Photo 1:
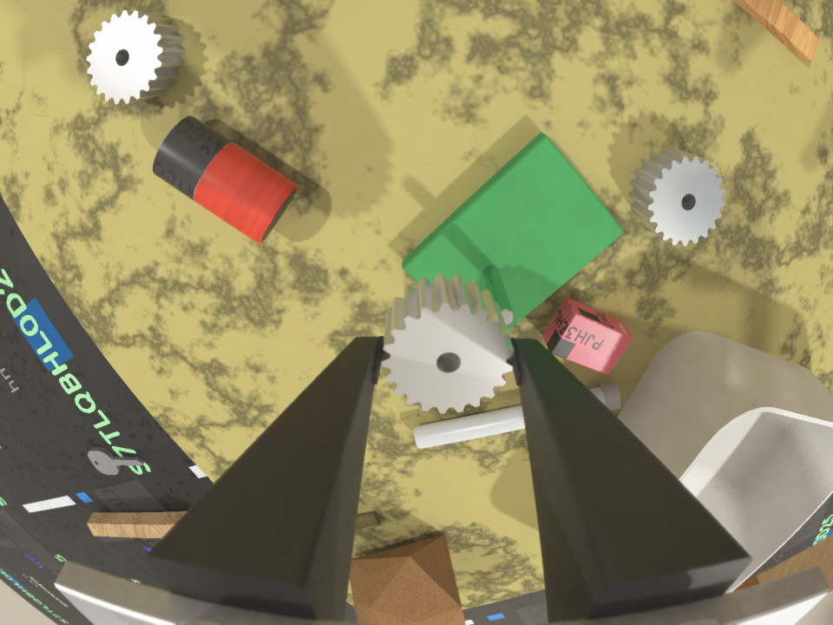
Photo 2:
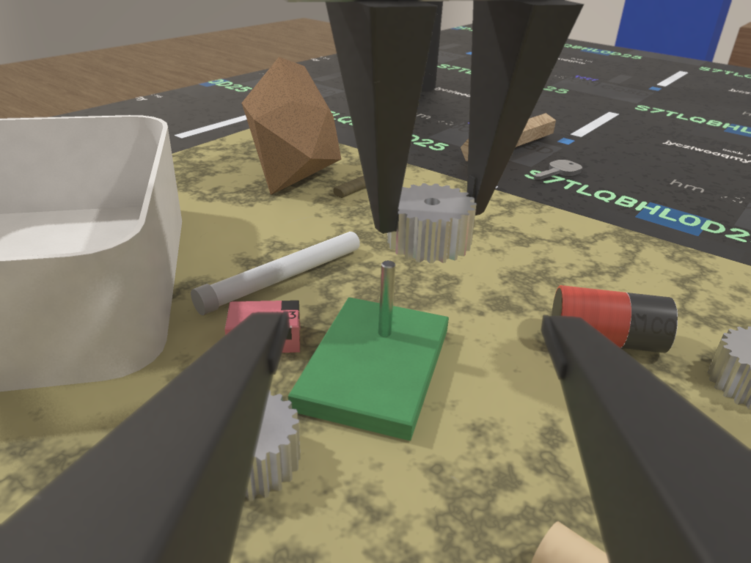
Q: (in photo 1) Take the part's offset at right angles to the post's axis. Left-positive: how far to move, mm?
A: -19.2 mm
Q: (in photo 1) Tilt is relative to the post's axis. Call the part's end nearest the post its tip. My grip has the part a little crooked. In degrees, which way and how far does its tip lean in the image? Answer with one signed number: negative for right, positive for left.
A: 2°
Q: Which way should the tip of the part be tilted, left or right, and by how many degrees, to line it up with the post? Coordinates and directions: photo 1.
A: Right, 2 degrees
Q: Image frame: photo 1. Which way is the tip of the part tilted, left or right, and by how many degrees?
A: Left, 2 degrees
